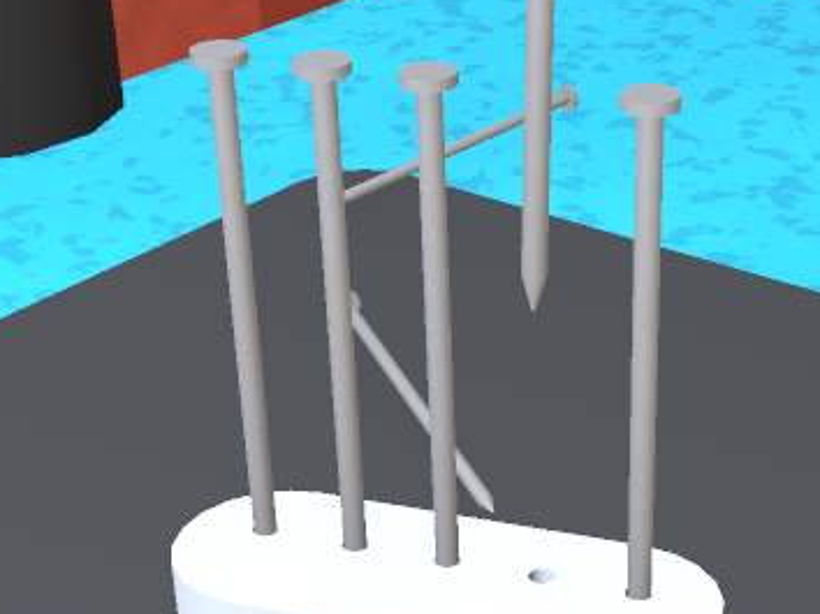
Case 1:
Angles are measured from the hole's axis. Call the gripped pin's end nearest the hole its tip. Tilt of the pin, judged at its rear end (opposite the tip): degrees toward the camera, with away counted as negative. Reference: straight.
-2°
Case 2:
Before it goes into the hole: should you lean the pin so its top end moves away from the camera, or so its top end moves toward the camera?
toward
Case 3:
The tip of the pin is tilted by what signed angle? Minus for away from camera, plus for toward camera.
+2°
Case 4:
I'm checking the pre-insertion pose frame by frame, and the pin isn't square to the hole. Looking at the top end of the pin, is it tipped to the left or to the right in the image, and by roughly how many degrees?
To the right, about 2°
